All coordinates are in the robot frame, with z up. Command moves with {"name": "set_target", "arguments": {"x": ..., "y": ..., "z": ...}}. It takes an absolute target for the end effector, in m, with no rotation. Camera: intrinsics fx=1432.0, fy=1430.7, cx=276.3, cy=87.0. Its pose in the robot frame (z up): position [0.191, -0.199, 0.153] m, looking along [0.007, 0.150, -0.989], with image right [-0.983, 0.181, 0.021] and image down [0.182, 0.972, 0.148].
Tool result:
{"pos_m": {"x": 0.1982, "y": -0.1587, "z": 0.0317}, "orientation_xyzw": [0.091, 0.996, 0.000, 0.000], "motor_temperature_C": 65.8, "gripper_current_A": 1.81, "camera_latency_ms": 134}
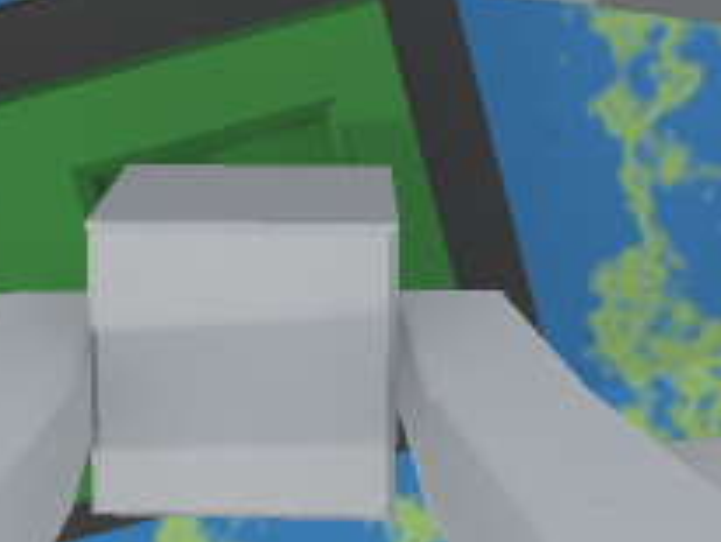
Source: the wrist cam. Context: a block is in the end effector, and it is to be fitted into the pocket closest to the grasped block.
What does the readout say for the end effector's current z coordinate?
0.0317 m

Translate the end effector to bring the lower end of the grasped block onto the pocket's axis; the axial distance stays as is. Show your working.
Now at {"x": 0.1982, "y": -0.1587, "z": 0.0317}
Move by {"x": 0.0019, "y": 0.0006, "z": 0.0000}
x: 0.1982 + 0.0019 = 0.2001
y: -0.1587 + 0.0006 = -0.1581
z: 0.0317 + 0.0000 = 0.0317
Answer: {"name": "set_target", "arguments": {"x": 0.2001, "y": -0.1581, "z": 0.0317}}

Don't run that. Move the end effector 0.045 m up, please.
{"name": "set_target", "arguments": {"x": 0.1982, "y": -0.1587, "z": 0.0767}}
